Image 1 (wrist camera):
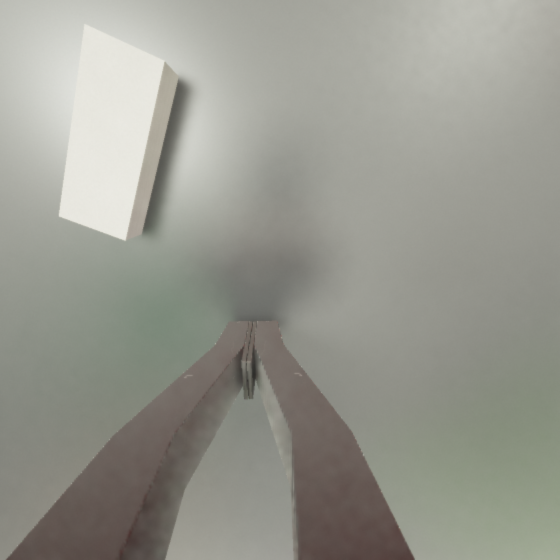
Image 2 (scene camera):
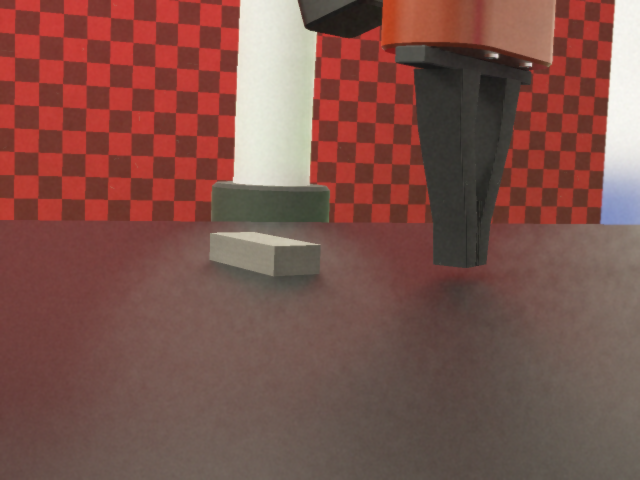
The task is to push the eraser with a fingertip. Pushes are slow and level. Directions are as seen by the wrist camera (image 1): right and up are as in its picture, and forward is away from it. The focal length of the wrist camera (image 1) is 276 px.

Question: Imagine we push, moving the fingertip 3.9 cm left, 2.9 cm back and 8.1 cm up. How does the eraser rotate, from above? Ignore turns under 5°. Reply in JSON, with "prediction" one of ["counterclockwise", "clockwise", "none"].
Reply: {"prediction": "counterclockwise"}
